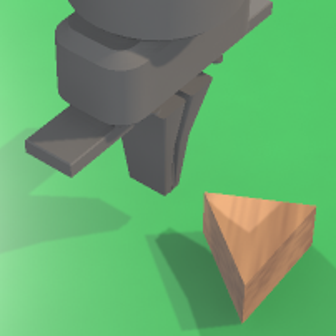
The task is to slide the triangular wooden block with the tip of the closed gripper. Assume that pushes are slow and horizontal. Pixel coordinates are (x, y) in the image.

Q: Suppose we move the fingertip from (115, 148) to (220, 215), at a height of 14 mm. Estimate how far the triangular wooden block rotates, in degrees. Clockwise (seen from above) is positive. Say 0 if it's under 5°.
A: 0
